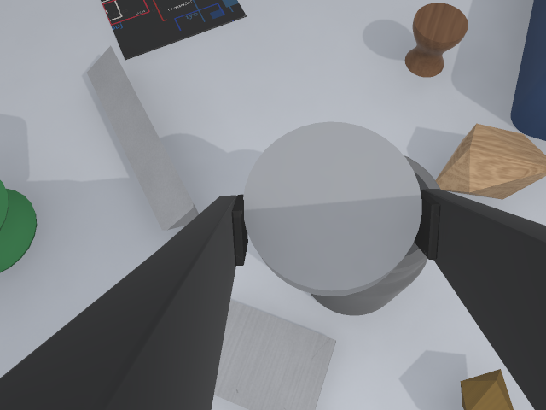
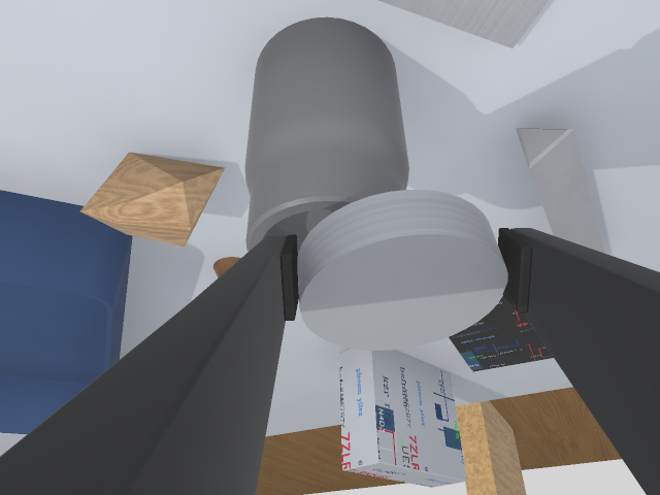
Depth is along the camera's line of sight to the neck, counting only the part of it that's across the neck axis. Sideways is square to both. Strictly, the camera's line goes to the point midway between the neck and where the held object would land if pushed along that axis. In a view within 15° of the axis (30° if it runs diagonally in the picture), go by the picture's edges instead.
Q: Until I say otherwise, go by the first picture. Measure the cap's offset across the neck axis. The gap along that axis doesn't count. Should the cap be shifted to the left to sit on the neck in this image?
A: No
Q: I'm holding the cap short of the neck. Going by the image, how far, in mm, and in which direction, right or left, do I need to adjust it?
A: 13.7 mm, right
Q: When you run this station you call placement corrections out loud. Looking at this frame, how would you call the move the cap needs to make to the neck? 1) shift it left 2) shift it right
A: 2
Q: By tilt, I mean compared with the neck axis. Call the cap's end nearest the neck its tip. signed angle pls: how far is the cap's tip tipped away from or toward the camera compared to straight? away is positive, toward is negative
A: +6°
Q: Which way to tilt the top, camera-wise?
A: Away from the camera.
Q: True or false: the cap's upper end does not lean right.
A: true
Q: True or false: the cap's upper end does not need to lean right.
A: false
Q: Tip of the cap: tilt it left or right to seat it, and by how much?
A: Left by 3°
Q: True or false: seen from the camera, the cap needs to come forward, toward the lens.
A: False
